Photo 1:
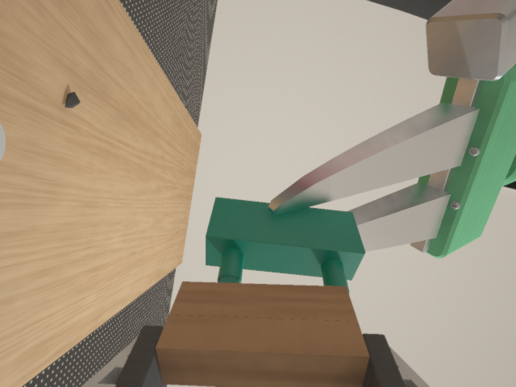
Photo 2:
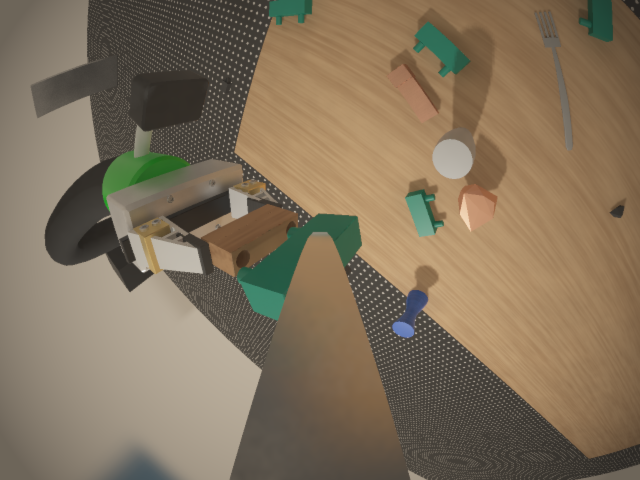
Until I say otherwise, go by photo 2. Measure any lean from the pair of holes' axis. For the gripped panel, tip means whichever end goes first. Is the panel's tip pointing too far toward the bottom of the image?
Yes

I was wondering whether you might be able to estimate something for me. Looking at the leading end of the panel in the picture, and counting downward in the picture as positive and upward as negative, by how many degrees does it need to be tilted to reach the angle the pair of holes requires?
-9.4°

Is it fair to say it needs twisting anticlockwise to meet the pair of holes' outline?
No

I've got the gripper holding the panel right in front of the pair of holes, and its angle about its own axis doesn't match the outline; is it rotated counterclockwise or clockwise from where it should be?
It's rotated 6.4° counterclockwise from where it should be.

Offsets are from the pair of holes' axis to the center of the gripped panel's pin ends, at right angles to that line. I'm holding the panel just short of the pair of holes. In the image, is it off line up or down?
down

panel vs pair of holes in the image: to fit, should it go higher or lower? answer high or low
high

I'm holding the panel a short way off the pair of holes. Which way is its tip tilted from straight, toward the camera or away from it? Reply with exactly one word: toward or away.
away

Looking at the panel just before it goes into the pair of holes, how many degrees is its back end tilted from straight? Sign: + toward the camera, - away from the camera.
+8.5°

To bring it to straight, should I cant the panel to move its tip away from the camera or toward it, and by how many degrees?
Tip toward the camera, 8.5°

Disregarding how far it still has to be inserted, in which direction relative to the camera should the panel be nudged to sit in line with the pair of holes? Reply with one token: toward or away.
away

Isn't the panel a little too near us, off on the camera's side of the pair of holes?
Yes

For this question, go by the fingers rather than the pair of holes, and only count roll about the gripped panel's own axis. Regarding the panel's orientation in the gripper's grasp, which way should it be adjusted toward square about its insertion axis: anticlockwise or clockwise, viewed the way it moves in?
Clockwise
